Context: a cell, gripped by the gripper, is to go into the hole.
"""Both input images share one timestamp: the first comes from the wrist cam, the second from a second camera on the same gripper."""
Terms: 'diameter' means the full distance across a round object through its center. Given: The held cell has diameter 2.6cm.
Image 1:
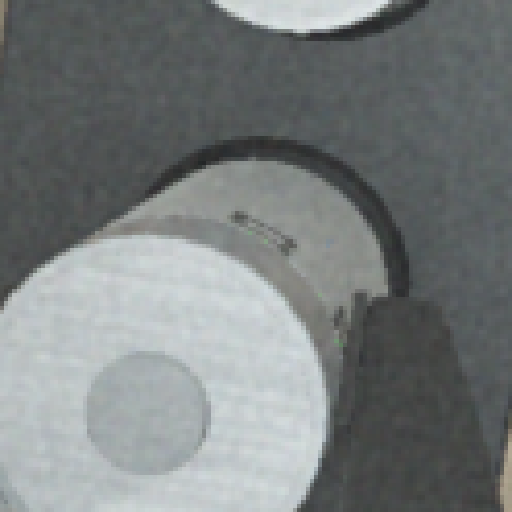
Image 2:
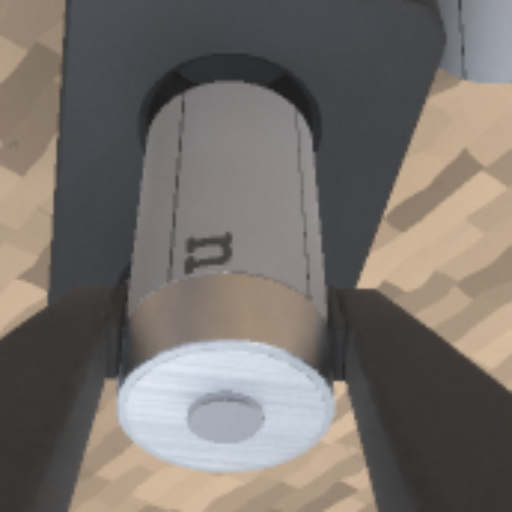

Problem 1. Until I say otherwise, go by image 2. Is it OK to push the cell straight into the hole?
Yes. It's lined up and straight, so guide it straight in.

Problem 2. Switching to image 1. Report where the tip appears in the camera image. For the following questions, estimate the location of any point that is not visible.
[256, 290]

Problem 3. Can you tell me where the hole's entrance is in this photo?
[263, 282]

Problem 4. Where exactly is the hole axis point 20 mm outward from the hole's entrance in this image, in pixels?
[229, 320]

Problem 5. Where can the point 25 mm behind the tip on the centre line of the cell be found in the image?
[210, 341]

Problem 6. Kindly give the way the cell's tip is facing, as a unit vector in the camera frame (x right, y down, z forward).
[0.01, -0.16, 0.99]

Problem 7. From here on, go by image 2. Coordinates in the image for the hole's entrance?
[230, 131]

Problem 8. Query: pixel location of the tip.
[229, 148]

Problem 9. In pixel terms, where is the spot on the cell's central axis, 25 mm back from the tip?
[228, 262]

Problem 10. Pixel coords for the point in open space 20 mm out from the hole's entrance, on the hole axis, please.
[228, 215]

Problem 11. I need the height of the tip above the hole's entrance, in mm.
4.5

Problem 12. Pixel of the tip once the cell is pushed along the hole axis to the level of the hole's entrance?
[230, 131]

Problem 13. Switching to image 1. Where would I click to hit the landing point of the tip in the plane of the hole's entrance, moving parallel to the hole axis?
[263, 282]
